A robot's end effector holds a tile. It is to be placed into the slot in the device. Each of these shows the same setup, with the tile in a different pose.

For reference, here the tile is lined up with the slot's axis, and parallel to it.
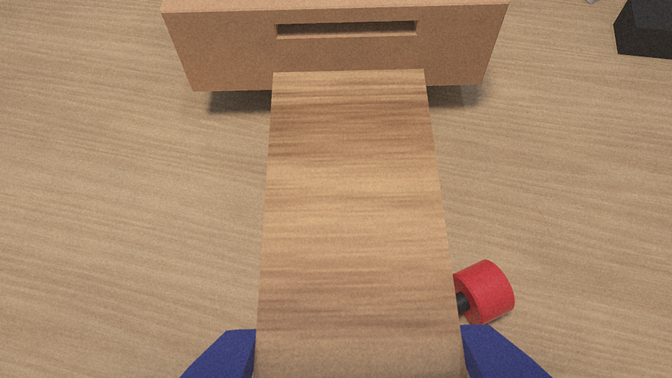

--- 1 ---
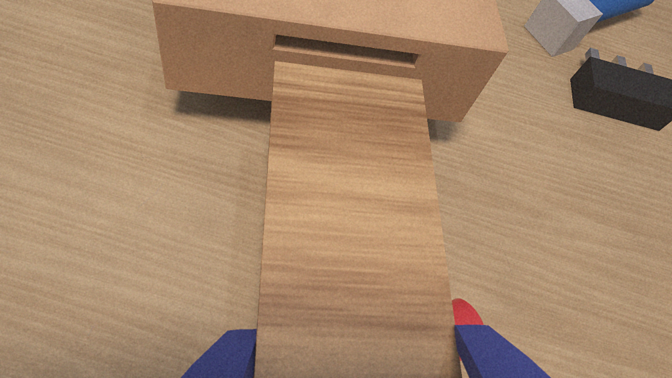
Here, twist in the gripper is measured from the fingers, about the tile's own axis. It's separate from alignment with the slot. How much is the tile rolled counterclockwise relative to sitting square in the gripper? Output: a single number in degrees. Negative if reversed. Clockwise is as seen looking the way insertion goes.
-12.2
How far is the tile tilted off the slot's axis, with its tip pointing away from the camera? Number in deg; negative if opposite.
0.1
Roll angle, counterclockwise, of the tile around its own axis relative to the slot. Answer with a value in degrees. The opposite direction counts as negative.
0.0

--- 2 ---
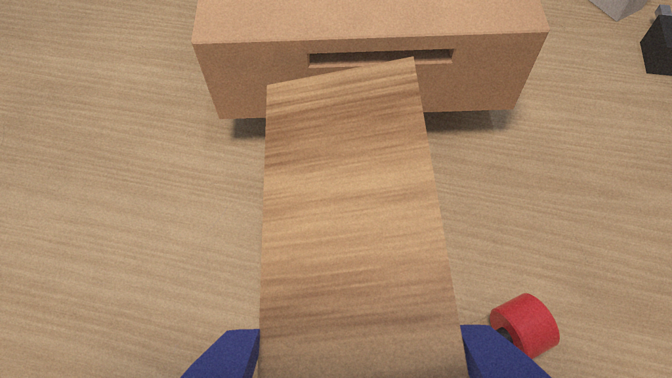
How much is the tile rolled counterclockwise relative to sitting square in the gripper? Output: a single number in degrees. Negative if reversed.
11.7
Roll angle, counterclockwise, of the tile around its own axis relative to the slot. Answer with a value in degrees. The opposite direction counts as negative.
11.7

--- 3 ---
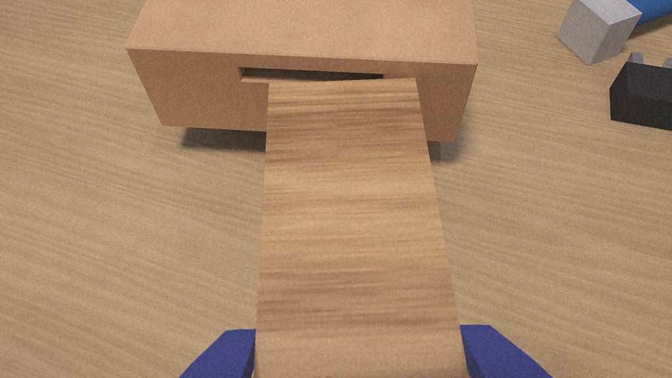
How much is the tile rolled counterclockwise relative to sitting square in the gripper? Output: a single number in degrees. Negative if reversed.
-0.2
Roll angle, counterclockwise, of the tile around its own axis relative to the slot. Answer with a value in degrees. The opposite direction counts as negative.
0.0

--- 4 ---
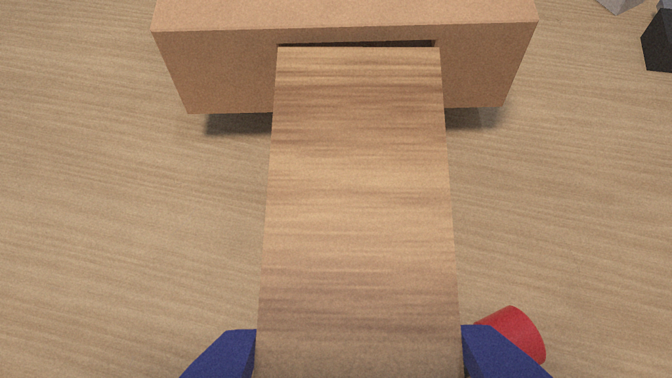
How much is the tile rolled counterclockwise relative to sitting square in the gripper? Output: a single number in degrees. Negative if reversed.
0.1
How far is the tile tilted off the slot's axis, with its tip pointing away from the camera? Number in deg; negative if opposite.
-7.9
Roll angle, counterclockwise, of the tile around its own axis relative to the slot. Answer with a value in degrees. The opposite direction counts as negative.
0.0

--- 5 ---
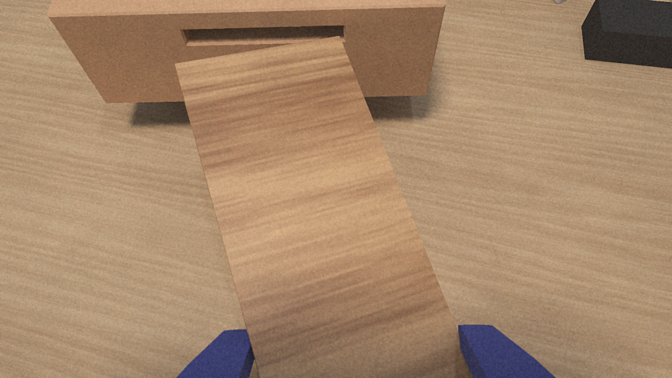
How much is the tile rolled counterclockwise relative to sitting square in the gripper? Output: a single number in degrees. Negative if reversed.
-11.7
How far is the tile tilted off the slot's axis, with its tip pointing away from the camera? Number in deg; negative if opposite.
-7.7
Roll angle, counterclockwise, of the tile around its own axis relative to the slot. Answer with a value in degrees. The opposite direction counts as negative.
-9.8

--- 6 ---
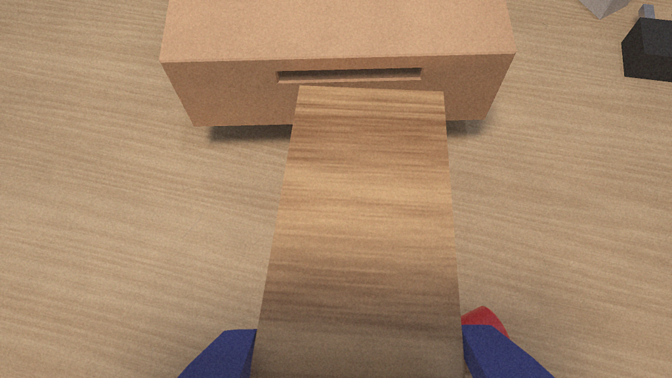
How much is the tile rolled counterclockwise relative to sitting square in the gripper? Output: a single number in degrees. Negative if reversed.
-0.5
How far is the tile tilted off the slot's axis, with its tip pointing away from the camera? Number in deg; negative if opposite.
11.4
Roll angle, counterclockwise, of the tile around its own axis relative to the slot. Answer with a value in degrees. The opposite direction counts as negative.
0.0

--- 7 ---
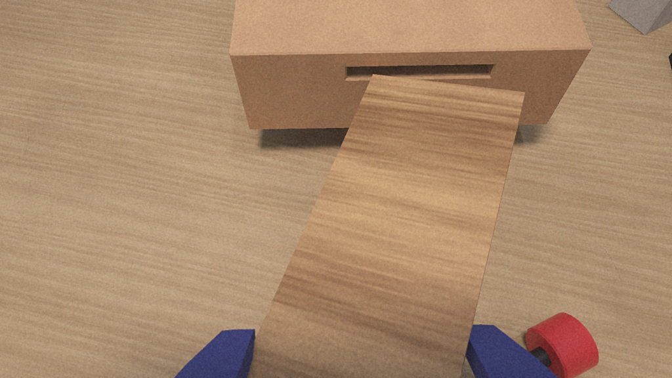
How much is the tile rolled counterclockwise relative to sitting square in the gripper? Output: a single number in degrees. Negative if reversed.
10.4
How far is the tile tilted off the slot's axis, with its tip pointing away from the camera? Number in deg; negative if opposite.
6.0
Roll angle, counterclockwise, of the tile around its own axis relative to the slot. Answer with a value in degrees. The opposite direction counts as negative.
11.1
